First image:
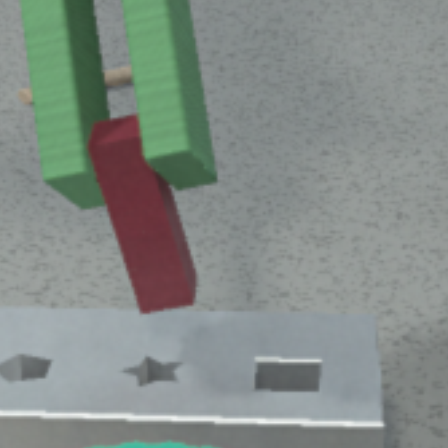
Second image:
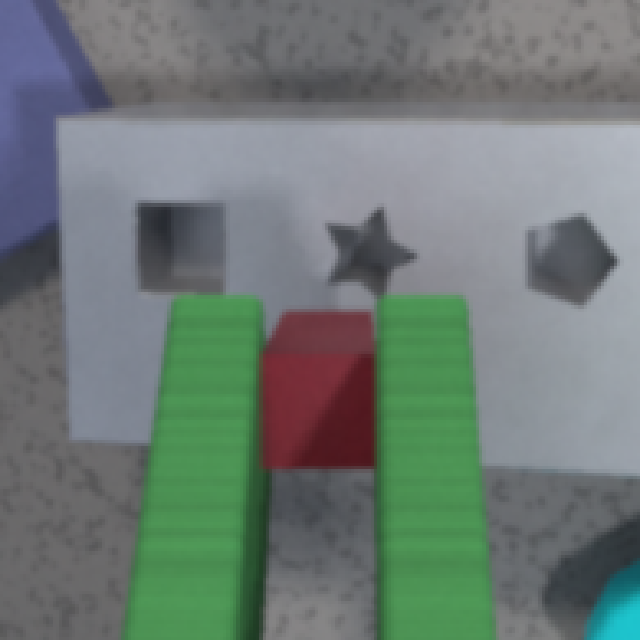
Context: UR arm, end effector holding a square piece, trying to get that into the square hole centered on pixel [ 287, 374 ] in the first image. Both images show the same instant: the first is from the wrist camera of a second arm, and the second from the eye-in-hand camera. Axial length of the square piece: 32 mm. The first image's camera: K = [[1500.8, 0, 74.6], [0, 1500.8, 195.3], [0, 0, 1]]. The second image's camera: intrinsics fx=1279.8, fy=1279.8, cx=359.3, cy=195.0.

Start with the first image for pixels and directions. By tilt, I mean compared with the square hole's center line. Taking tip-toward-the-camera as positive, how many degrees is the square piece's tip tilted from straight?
-6 degrees
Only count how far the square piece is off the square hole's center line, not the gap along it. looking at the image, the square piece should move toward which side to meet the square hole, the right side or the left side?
the right side
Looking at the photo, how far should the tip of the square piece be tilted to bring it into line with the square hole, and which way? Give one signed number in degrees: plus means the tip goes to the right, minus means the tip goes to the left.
-13°
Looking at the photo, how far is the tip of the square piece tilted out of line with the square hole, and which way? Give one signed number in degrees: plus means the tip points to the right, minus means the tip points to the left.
13°
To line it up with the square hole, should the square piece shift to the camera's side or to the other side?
the camera's side
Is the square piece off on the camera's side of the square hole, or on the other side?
the other side
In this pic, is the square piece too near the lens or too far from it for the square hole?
Too far
